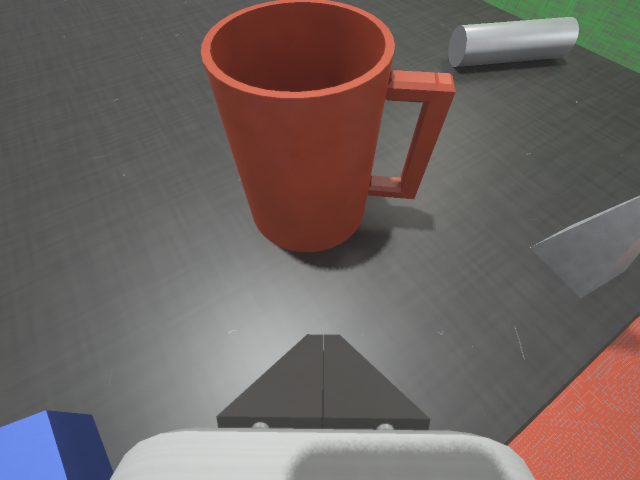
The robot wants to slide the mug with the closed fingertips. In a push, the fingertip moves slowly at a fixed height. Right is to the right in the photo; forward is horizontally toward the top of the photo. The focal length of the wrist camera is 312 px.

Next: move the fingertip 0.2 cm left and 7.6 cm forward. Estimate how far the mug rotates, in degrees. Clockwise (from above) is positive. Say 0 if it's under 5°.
0

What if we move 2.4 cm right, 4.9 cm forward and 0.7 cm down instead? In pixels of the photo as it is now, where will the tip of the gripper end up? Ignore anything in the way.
(365, 258)

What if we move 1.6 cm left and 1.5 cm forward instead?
(291, 312)
